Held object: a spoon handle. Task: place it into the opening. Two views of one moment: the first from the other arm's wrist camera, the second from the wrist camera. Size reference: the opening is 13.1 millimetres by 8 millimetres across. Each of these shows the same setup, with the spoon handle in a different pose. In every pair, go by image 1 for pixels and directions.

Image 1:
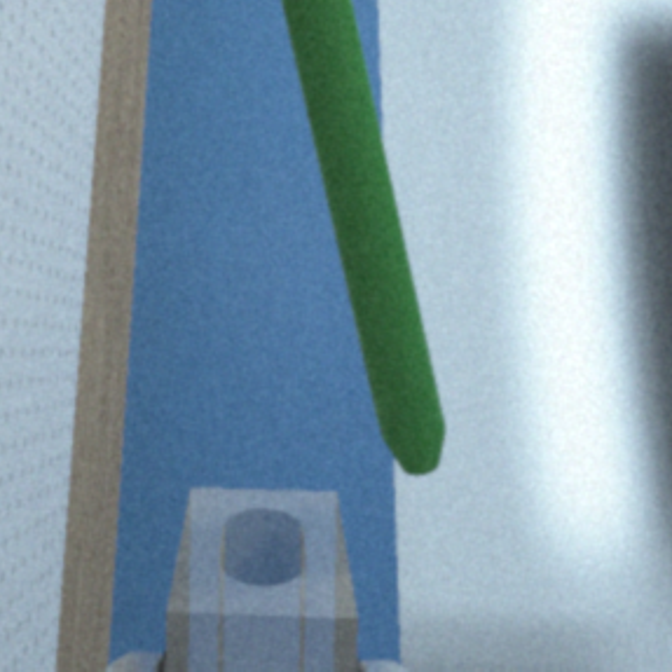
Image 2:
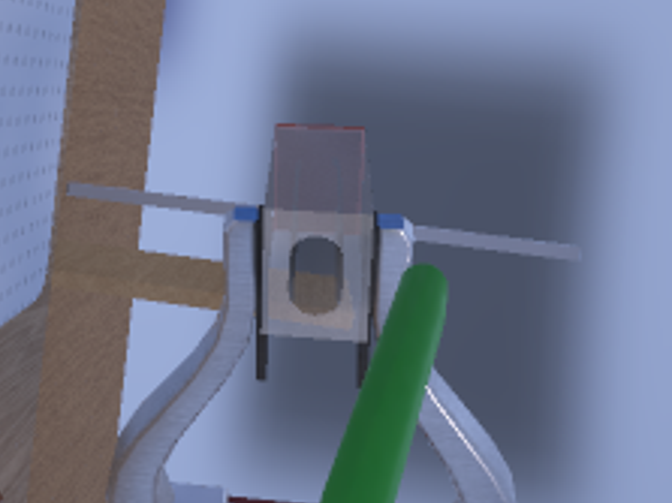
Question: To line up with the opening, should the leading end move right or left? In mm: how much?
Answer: left, 14.7 mm
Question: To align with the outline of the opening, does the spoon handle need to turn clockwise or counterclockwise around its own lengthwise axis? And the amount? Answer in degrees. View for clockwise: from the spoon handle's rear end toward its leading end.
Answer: counterclockwise, 1°
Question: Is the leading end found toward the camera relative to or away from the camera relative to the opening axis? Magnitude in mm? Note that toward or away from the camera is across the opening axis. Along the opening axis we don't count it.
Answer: away, 5.0 mm
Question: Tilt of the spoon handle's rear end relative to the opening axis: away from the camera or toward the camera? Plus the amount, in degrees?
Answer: toward, 6°

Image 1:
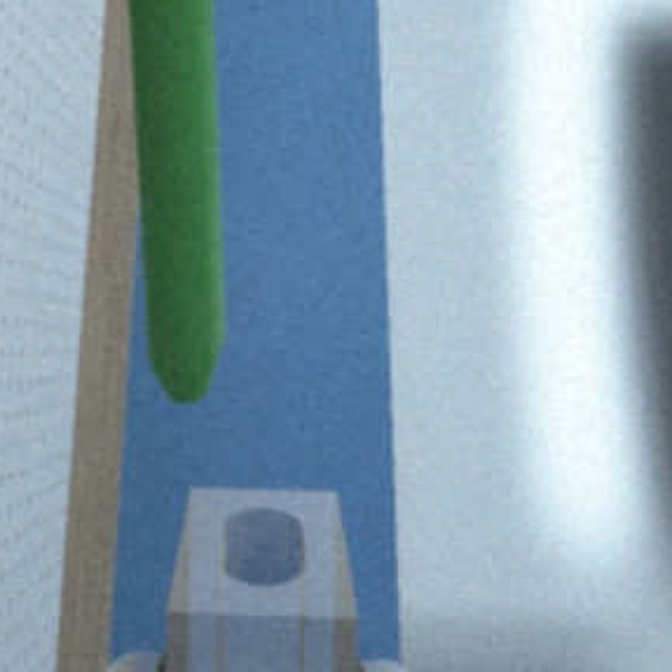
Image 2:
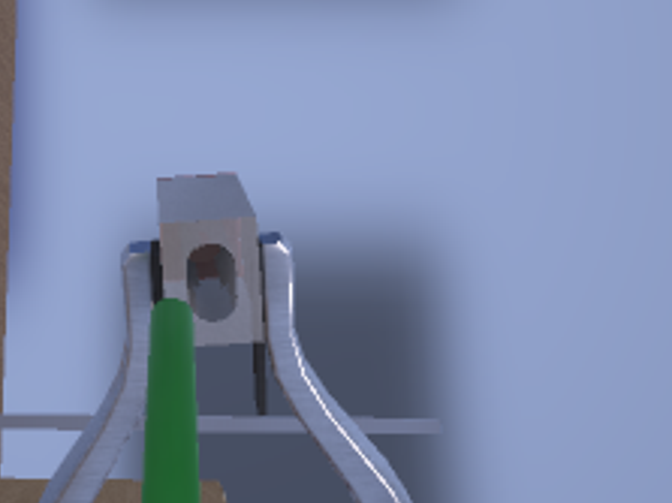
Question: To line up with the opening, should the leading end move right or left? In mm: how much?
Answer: right, 7.1 mm
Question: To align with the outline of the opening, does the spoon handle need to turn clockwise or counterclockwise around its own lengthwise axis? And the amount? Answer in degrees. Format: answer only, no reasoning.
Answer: counterclockwise, 6°
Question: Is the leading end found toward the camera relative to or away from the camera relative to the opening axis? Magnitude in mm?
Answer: toward, 0.2 mm
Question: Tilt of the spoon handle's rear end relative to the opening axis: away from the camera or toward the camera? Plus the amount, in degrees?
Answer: toward, 9°

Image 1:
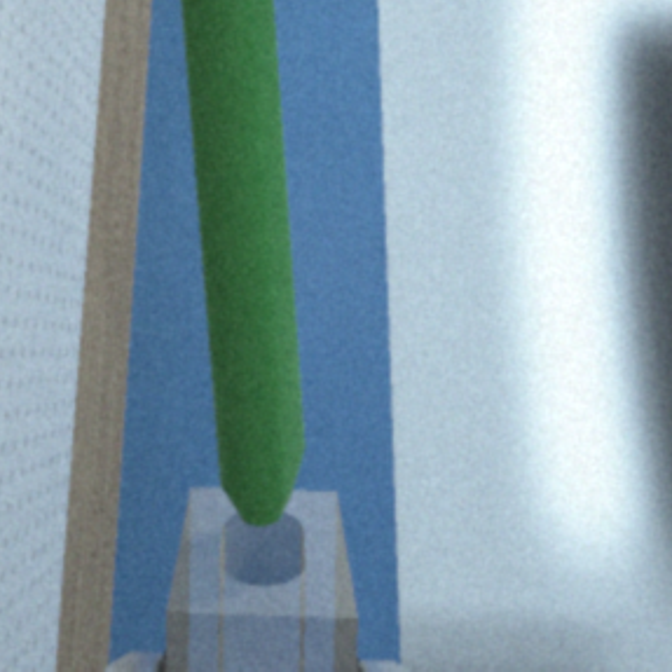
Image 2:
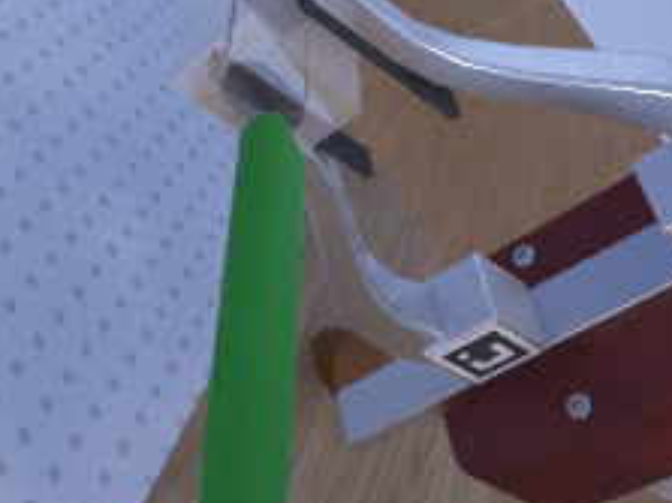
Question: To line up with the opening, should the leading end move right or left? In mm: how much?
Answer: left, 0.3 mm
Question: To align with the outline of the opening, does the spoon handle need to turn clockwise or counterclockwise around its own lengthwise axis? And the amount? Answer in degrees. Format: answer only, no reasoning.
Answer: counterclockwise, 19°
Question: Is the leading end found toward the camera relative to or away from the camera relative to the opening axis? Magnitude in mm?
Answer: toward, 2.4 mm
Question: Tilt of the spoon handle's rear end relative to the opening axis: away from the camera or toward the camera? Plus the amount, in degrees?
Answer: toward, 4°

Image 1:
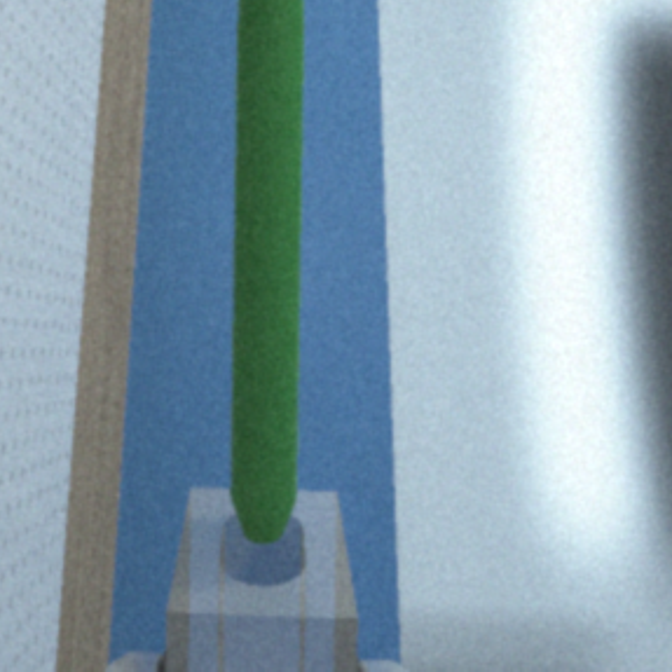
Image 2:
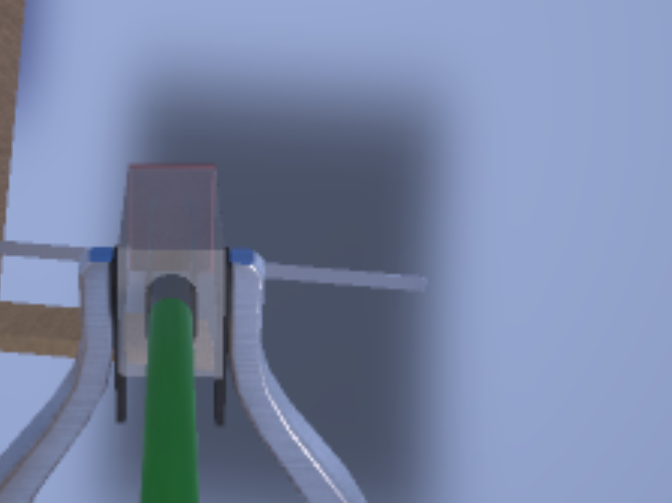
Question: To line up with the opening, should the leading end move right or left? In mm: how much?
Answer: 0.0 mm
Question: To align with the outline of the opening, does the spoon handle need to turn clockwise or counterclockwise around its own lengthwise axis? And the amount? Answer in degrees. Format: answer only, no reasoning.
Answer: 0°
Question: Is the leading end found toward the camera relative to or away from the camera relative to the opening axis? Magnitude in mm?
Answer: 0.0 mm
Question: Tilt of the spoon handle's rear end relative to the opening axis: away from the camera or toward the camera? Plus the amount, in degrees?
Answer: 0°
